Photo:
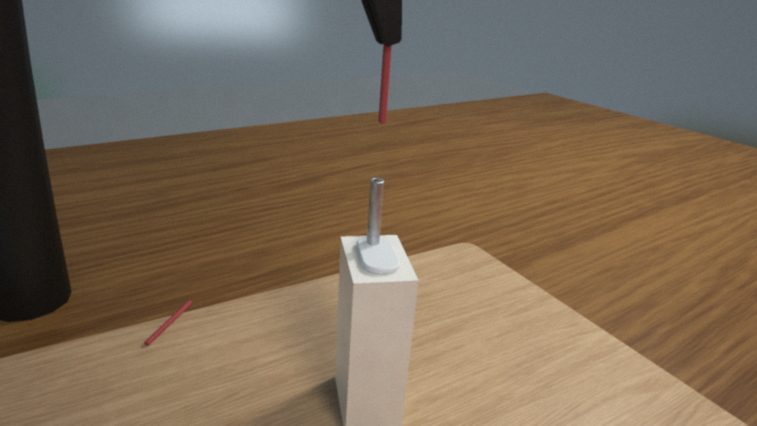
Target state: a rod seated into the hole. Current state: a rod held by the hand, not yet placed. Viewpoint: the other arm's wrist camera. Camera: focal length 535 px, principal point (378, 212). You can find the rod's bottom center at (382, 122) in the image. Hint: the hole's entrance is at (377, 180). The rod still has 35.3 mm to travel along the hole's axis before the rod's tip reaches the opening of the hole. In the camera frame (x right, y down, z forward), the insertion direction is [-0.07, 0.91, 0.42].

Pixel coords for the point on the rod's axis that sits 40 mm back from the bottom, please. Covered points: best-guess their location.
(387, 49)
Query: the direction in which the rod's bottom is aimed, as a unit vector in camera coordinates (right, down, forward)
[-0.06, 0.91, 0.41]
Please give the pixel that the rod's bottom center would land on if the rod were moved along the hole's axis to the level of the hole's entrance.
(378, 180)
